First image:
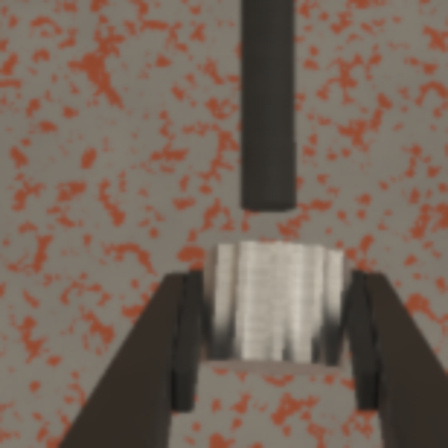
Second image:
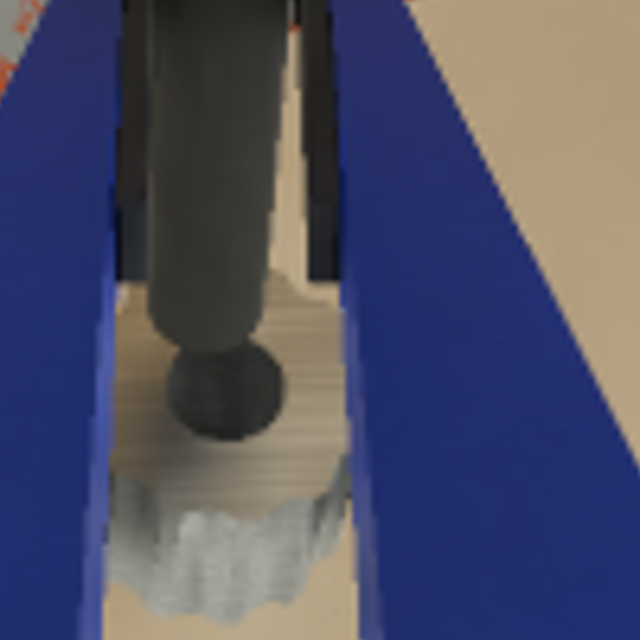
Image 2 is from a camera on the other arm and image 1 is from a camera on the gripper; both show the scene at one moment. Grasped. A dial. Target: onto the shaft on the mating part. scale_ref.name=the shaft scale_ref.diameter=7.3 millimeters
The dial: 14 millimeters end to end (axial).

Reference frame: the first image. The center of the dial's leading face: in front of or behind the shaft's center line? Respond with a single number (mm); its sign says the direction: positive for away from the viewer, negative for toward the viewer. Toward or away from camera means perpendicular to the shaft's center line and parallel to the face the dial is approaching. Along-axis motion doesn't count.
-2
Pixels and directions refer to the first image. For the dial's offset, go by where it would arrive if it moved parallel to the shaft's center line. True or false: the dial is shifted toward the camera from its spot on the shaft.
True
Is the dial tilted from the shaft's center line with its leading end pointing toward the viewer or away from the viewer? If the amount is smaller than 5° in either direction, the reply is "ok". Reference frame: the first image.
ok
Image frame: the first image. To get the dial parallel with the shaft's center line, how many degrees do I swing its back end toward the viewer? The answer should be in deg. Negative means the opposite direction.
0
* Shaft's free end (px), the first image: (268, 207)
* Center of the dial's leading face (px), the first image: (278, 255)
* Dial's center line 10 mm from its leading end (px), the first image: (274, 333)
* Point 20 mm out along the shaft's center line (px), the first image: (268, 362)
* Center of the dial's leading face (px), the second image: (225, 387)
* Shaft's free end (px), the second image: (205, 300)
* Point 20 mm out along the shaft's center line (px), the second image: (196, 458)
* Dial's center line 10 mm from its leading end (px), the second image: (212, 463)
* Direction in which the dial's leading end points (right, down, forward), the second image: [0.10, -0.65, -0.76]
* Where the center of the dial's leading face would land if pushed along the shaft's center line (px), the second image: (229, 331)
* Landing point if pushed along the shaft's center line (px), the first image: (277, 203)
